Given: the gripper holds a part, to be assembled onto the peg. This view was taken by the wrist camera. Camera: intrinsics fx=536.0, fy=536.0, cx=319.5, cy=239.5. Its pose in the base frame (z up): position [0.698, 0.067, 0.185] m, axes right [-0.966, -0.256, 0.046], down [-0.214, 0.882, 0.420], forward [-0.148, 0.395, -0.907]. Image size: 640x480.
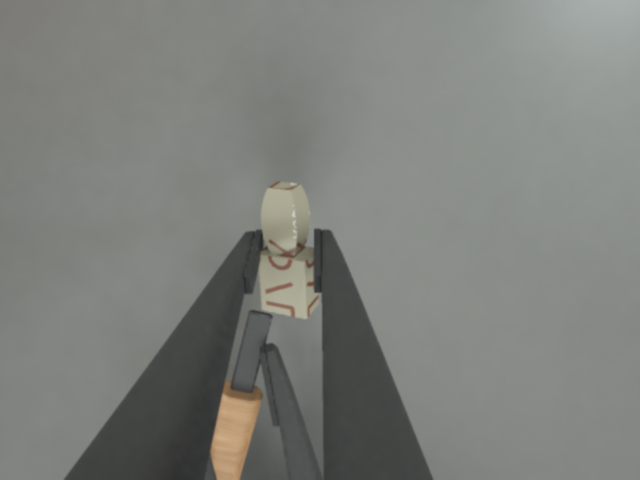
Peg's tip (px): [261, 312]
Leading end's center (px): [290, 307]
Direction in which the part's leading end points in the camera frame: [0.02, 0.92, 0.40]
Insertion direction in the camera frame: [-0.26, 0.87, 0.41]
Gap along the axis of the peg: 5 mm
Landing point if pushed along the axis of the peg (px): [287, 319]
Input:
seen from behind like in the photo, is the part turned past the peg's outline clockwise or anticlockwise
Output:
clockwise
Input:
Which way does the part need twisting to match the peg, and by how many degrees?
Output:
Counterclockwise, 23°
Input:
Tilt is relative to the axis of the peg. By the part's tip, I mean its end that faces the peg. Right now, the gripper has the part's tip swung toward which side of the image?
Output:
Right
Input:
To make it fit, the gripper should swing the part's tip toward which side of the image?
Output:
Left
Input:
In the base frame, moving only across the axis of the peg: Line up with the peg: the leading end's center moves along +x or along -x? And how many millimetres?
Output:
+x, 8 mm
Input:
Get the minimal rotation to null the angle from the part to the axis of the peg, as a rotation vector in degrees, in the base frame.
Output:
[-2, 0, -16]
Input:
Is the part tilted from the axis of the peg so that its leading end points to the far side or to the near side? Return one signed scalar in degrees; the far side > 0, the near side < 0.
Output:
0
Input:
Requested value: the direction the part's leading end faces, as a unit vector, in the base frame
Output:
[-0.28, 0.96, 0.02]
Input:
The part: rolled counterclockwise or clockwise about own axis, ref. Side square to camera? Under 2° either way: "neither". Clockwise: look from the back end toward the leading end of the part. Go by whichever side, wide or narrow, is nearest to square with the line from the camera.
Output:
Clockwise
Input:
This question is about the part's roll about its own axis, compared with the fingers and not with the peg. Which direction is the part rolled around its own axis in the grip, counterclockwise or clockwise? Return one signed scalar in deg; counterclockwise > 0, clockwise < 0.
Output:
-23
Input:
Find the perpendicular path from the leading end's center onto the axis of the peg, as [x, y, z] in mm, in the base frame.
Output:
[8.3, 0.0, -0.7]
